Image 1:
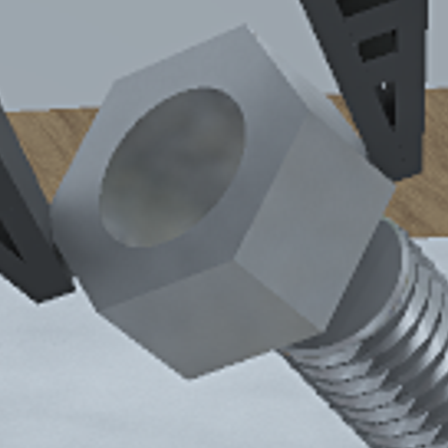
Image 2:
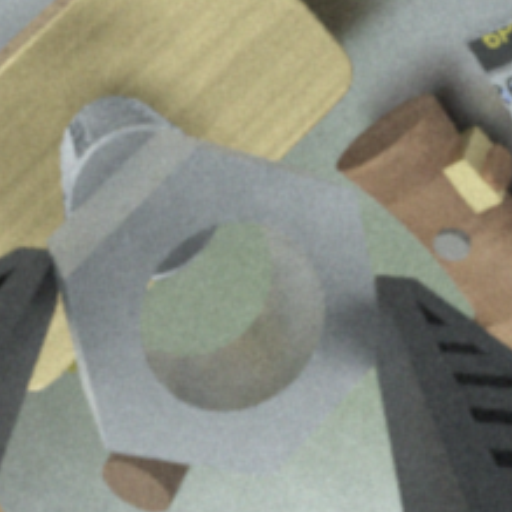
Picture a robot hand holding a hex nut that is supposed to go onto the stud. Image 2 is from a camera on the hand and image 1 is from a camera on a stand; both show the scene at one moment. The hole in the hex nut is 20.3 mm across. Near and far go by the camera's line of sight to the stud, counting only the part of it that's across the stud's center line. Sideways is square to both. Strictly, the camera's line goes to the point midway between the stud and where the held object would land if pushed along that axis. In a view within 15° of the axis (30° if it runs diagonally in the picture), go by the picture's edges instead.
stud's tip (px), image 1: (329, 279)
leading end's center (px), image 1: (261, 240)
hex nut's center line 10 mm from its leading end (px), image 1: (208, 197)
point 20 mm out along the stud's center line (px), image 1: (241, 184)
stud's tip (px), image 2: (145, 203)
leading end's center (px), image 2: (193, 274)
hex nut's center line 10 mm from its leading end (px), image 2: (216, 298)
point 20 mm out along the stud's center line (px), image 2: (164, 238)
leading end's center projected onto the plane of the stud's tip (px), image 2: (190, 270)
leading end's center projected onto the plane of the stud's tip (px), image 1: (270, 250)
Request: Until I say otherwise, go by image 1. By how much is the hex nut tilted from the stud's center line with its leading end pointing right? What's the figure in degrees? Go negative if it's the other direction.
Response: +6
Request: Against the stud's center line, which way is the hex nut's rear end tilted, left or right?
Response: left
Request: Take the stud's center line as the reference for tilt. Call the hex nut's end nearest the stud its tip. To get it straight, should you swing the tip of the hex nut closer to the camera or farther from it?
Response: farther
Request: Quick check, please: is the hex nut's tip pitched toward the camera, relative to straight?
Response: Yes
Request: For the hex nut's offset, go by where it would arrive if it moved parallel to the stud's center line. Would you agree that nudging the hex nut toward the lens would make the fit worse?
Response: No
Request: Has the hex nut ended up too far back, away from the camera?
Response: Yes
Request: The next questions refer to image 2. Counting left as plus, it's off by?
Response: -5.6 mm
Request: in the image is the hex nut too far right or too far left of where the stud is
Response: too far right
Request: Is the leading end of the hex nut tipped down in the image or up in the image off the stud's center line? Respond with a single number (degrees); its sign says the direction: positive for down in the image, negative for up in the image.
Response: -1
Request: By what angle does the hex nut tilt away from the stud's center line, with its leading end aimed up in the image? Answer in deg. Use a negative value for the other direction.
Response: +1
